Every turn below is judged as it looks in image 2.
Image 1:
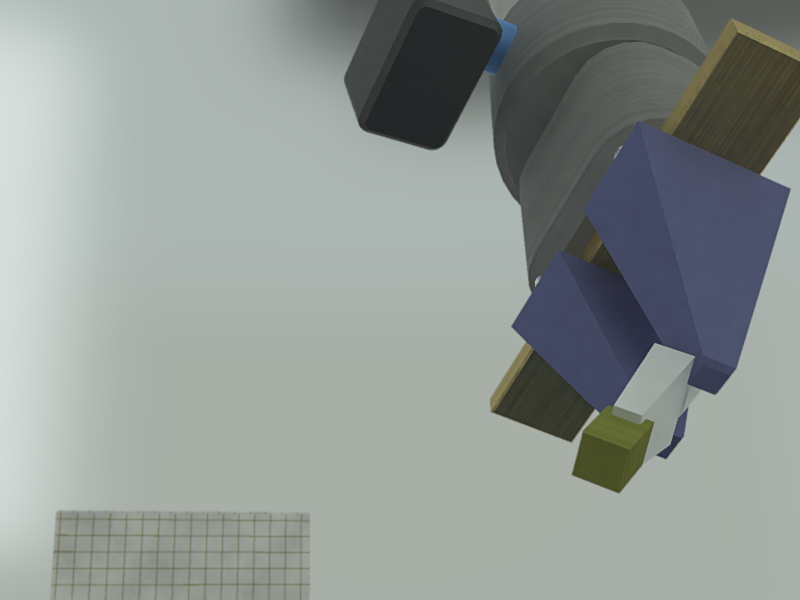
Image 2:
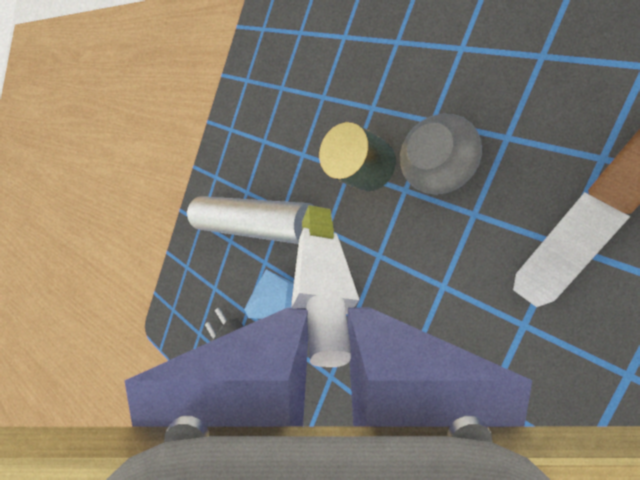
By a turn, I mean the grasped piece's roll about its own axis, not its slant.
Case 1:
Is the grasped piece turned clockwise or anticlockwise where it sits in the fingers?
clockwise
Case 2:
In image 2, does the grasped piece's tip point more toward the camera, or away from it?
away
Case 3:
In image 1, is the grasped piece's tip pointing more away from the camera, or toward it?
toward
